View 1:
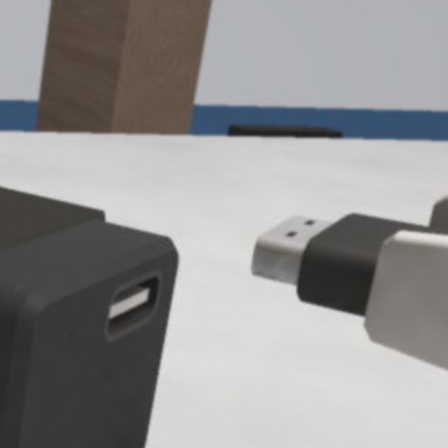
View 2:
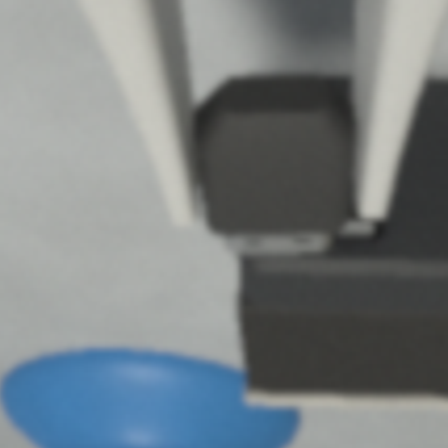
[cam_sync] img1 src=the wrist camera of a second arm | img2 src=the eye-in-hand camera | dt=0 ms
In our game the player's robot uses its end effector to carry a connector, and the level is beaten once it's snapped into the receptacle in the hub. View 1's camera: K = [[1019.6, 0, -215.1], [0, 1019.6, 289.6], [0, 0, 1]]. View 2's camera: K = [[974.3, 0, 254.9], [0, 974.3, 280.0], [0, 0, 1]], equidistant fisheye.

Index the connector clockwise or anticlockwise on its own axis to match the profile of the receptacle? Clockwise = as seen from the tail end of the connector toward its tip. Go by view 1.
clockwise

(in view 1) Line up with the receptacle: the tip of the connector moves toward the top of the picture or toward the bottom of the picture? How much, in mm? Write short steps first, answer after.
Tip at (273, 244), receptacle at (134, 304)
Gap along the axis ≈ 16.2 mm
Pushed straight in, it lands at (171, 221)
Its miss has a component of 90.4 px toward the top of the picture
Scale that way ≈ 6.22 px/mm
Offset = 90.4 / 6.22 = 14.5 mm
=> down, 14.5 mm

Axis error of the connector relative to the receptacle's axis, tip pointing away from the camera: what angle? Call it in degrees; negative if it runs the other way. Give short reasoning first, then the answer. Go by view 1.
Tip at (273, 244)
10 mm back along its center line: (343, 259)
If it were straight, that would be at (343, 260)
The difference has a component of 0.4 px nearer to the camera
At about 1.77 px/mm, that's 0.4 / 1.77 = 0.2 mm
Its tail end leans asin(0.2 / 10) = 1° that way, so its tip points further from the camera
=> +1

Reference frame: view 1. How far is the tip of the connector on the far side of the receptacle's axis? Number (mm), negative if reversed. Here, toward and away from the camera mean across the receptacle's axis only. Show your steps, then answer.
View 1: tip at (273, 244), receptacle at (134, 304)
View 2: tip at (277, 234), receptacle at (335, 223)
Let g be the gap along the axis, d the offset away from view 1's camera, and s the offset downward in view 1
s ≈ -14.5 mm
In view 1 it looks 16.6 mm out along the axis: 0.93 g + 0.38 d + 0.02 s = 16.6
In view 2 it looks -8.8 mm across the axis (right is positive): -0.96 d + 0.27 s = -8.8
Solving: g = 16.1 mm, d = 5.1 mm
=> +5.1
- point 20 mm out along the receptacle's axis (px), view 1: (260, 341)
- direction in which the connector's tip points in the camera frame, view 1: [-0.70, -0.25, 0.67]
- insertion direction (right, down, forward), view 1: [-0.72, -0.26, 0.65]
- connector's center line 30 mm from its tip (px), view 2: (275, 112)
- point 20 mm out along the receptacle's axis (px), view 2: (338, 154)
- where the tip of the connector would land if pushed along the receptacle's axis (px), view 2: (279, 285)

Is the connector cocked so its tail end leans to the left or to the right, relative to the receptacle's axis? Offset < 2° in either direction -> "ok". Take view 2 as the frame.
ok

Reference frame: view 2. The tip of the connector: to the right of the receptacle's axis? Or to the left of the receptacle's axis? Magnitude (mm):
left, 9.4 mm

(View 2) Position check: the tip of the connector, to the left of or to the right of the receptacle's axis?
left
